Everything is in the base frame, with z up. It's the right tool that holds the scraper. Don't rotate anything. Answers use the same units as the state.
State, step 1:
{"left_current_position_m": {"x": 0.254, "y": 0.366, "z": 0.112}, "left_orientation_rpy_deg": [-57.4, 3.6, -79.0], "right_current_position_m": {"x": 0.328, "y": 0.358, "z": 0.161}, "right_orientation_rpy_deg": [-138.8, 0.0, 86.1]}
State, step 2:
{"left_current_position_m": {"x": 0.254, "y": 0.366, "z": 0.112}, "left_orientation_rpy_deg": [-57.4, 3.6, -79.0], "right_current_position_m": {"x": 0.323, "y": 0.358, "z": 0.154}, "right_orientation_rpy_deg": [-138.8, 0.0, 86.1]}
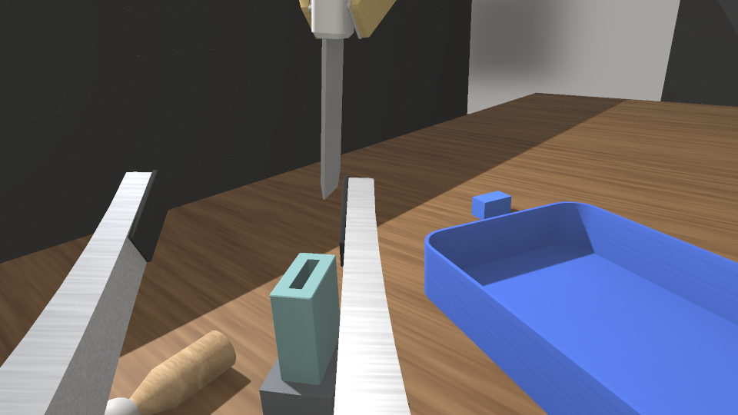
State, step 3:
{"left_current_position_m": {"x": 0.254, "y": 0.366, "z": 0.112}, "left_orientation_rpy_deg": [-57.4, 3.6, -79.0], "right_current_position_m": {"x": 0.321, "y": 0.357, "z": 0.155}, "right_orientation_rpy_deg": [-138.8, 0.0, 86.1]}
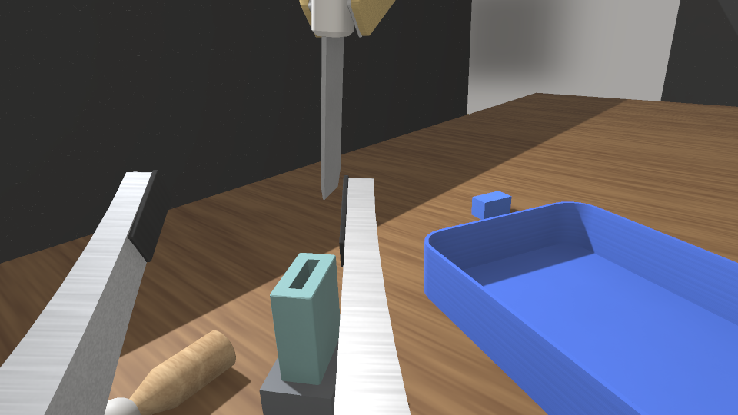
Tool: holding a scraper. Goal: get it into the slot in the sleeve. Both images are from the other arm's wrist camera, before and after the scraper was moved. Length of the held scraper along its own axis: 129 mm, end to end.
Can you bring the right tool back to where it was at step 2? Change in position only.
{"x": 0.002, "y": 0.001, "z": -0.001}
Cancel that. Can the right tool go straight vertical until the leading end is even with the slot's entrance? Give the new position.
{"x": 0.321, "y": 0.357, "z": 0.127}
